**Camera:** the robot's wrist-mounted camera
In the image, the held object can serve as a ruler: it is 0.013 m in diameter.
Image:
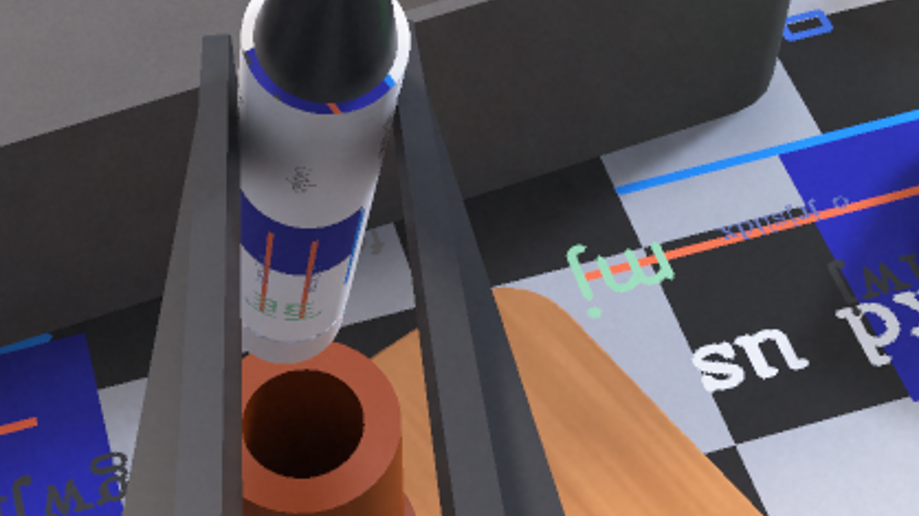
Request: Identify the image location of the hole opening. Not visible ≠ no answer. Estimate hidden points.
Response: [303, 422]
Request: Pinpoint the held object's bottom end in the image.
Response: [284, 310]
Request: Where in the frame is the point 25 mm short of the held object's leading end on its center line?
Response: [296, 229]
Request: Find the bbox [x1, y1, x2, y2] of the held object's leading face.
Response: [234, 263, 333, 357]
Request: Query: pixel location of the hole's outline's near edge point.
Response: [310, 477]
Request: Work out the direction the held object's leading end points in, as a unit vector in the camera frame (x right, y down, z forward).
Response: [-0.07, 0.41, 0.91]
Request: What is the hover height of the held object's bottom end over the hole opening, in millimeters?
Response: 25.8
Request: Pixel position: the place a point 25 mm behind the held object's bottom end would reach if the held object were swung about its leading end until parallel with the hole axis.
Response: [266, 175]
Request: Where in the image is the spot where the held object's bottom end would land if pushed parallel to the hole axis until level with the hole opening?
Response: [298, 422]
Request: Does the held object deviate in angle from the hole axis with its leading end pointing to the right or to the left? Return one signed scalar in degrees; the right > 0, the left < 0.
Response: -5
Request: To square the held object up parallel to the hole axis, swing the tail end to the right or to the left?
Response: left
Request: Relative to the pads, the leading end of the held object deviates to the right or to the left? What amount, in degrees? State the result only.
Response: 6° left
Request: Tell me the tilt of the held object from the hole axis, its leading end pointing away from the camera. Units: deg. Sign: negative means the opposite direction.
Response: 15
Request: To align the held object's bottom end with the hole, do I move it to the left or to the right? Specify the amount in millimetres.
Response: 0.5 mm right
